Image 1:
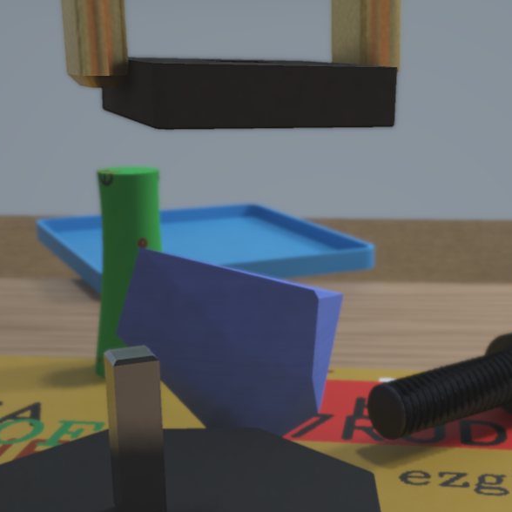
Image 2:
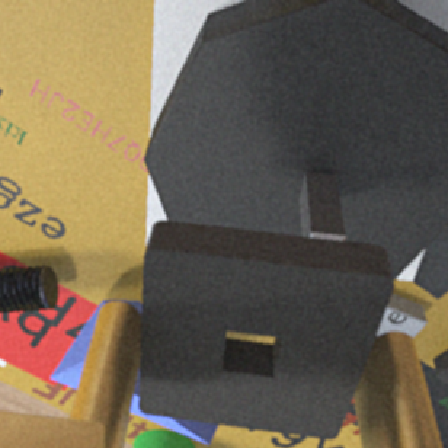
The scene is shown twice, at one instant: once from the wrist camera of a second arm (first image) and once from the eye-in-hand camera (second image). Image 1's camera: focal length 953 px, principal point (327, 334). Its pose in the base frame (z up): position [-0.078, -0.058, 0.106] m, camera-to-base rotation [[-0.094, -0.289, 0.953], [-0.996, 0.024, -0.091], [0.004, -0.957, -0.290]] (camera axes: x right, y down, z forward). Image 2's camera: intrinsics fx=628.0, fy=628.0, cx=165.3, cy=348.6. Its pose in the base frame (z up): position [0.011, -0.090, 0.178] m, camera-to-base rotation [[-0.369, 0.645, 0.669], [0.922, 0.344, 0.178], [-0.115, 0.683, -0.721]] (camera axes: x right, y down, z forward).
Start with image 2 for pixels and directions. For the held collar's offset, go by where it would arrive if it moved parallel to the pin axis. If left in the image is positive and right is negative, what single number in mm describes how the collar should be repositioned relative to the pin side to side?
-14.6 mm
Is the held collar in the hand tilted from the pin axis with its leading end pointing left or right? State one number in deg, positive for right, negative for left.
+1
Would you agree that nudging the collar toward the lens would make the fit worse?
Yes
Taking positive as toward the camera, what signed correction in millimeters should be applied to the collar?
-13.5 mm
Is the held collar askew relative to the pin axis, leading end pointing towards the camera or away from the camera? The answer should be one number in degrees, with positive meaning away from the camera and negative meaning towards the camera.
+1
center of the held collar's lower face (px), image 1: (241, 118)
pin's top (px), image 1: (130, 352)
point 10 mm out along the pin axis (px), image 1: (127, 295)
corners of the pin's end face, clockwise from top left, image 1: (108, 349), (144, 345), (153, 355), (116, 360)
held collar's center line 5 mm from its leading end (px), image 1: (241, 85)
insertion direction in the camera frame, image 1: [0.00, 0.96, 0.29]
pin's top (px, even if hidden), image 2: (324, 250)
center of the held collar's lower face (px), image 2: (252, 321)
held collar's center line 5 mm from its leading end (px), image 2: (251, 340)
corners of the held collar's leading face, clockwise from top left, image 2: (152, 217), (390, 245), (334, 406), (145, 381)
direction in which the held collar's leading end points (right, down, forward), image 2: [0.13, -0.67, 0.73]
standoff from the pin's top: 39.2 mm
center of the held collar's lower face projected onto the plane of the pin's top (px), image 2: (255, 204)
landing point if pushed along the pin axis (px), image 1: (246, 356)
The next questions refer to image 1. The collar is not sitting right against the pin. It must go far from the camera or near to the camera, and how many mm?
Far from the camera, by 4.8 mm.
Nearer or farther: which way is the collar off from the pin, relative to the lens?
Nearer
